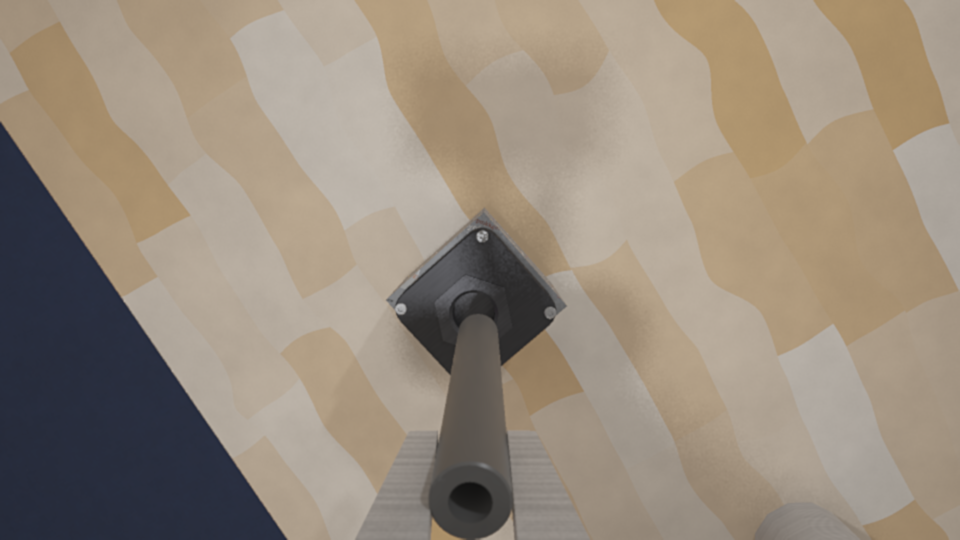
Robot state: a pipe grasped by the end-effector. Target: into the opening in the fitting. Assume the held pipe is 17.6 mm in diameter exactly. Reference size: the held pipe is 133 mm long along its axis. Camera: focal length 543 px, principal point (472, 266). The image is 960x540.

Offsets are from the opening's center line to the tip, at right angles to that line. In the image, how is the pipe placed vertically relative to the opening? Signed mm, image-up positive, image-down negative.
+1.5 mm
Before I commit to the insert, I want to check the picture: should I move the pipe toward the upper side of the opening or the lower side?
Move it toward the lower side in the picture.
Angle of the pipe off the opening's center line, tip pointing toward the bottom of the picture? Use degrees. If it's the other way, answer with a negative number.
0
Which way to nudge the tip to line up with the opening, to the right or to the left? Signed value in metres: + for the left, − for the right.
+0.0031
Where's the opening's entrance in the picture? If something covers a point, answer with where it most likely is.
(473, 314)
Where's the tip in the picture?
(478, 333)
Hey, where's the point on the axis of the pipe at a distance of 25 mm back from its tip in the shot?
(477, 349)
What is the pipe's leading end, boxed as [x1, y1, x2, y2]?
[458, 314, 497, 352]
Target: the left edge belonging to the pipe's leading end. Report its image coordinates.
(458, 333)
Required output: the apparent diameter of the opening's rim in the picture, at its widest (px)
43 px
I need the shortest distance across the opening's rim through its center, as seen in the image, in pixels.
41 px
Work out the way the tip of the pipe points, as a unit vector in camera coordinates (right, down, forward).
[0.02, -0.14, 0.99]
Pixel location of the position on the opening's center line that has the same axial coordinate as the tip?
(471, 336)
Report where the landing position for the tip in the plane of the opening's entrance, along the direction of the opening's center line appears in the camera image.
(479, 311)
